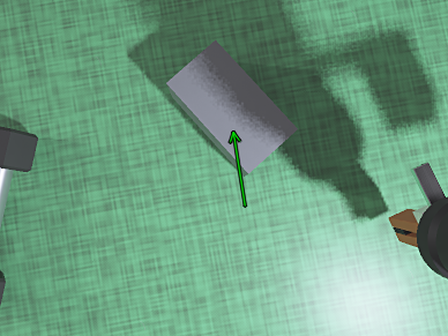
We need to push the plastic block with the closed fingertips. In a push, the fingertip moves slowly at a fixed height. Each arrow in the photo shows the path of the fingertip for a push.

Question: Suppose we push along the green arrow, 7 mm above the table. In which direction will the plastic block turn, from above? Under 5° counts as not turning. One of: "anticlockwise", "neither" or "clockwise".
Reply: anticlockwise
